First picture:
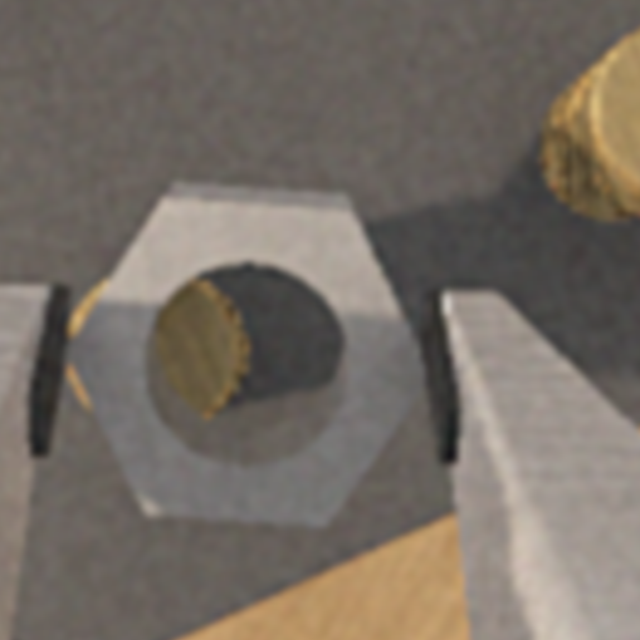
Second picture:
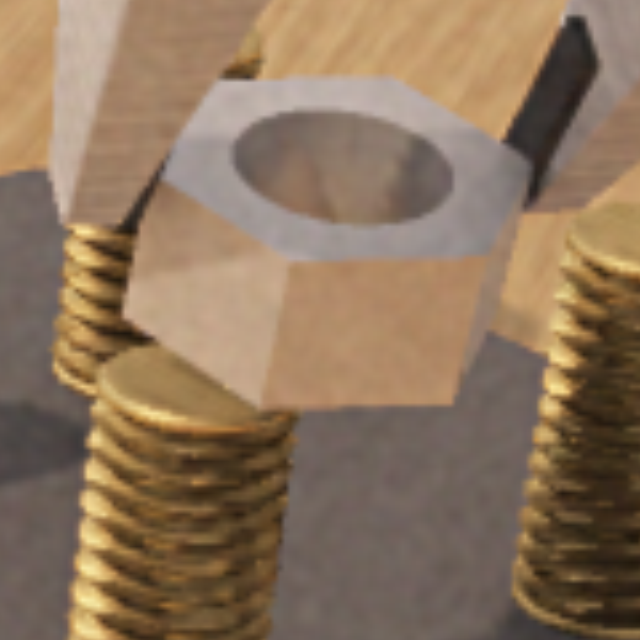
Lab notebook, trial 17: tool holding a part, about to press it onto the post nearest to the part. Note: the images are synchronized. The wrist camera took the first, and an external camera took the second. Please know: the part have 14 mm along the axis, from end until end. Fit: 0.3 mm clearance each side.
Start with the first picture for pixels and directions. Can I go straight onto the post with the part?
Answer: No. Tilt the part's rear end 10 degrees toward the top of the picture, pivoting on its leading end. Move the part 9 mm left and 1 mm toward the bottom of the picture. Then guide it straight on.
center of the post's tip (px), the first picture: (152, 352)
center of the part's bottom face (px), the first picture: (250, 335)
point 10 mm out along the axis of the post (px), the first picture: (143, 353)
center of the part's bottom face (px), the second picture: (310, 315)
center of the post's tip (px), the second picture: (199, 380)
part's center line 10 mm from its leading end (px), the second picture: (333, 206)
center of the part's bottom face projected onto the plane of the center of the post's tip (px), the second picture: (303, 365)
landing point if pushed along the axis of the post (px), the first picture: (251, 336)
